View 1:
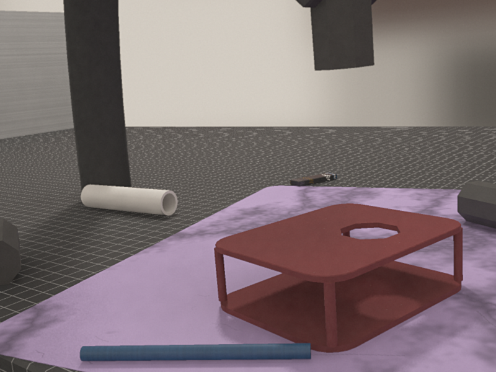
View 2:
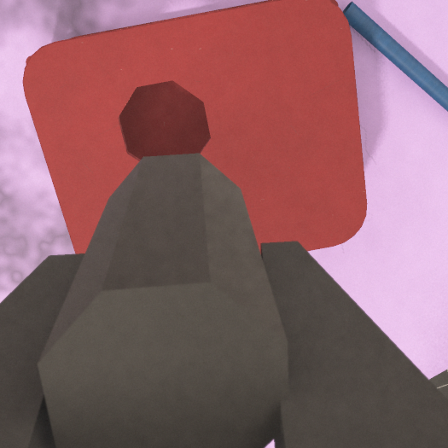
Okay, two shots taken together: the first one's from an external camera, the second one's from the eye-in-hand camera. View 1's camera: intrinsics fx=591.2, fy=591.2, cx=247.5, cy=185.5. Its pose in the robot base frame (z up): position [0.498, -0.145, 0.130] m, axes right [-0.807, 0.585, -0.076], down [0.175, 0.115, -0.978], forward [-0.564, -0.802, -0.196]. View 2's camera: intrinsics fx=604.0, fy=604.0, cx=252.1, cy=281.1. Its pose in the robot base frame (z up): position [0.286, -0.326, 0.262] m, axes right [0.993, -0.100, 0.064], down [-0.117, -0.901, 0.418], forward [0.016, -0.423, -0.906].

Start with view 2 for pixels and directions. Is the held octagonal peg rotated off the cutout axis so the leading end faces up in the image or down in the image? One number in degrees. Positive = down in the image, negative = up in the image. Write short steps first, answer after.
Leading end at [177, 219]
50 mm back along its center line: [173, 316]
If it were straight, that would be at [162, 320]
The difference has a component of 4.4 px up in the image
At about 5.54 px/mm, that's 4.4 / 5.54 = 0.8 mm
Its back end leans asin(0.8 / 50) = 1° that way, so its leading end points down in the image
Answer: 1

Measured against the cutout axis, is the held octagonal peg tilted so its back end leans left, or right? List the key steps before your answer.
Leading end at [177, 219]
50 mm back along its center line: [173, 316]
If it were straight, that would be at [162, 320]
The difference has a component of 10.8 px right
At about 6.3 px/mm, that's 10.8 / 6.3 = 1.7 mm
Its back end leans asin(1.7 / 50) = 2° that way, so its leading end points left
Answer: Right

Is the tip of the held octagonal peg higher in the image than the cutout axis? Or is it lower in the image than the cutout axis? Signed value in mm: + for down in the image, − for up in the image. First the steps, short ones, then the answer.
Leading end at [177, 219], cutout at [164, 128]
Gap along the axis ≈ 89.5 mm
Pushed straight in, it lands at [189, 140]
Its miss has a component of 12.8 px down in the image
Scale that way ≈ 2.75 px/mm
Offset = 12.8 / 2.75 = 4.7 mm
Answer: 4.7

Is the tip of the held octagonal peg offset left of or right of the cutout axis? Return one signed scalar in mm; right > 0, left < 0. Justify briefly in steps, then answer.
Leading end at [177, 219], cutout at [164, 128]
Gap along the axis ≈ 89.5 mm
Pushed straight in, it lands at [189, 140]
Its miss has a component of 24.2 px right
Scale that way ≈ 2.74 px/mm
Offset = 24.2 / 2.74 = 8.8 mm
Answer: 8.8
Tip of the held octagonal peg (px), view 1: [344, 67]
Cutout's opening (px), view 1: [369, 230]
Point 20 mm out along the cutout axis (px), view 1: [368, 195]
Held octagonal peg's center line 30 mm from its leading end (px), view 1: [341, 8]
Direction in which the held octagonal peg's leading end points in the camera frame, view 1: [0.10, 0.97, 0.23]
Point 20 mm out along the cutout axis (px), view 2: [160, 139]
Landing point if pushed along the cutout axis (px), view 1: [351, 232]

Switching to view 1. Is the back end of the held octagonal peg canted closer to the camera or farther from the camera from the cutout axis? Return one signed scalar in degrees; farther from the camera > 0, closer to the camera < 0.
-2

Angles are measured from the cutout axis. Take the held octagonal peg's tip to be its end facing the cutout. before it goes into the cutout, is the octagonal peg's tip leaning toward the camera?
no
